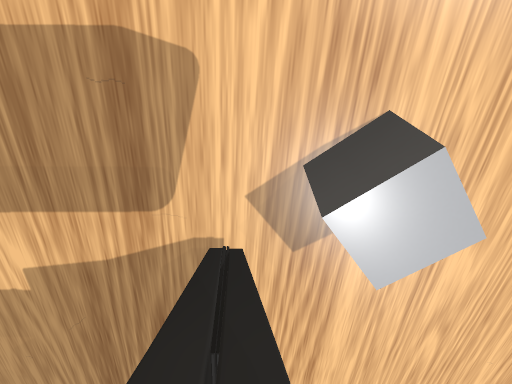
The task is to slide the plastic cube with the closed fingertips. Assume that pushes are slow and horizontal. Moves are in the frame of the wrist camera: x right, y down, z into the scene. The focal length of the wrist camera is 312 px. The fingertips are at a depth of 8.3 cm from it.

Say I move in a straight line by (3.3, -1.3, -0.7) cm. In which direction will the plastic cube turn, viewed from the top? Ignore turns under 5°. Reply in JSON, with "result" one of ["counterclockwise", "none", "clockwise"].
{"result": "counterclockwise"}
